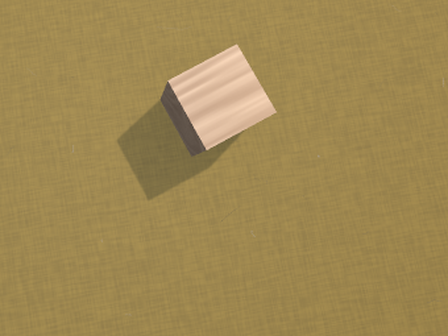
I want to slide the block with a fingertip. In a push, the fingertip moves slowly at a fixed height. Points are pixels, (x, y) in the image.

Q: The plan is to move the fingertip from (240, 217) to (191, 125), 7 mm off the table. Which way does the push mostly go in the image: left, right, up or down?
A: up

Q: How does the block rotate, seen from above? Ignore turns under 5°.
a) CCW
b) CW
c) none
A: b
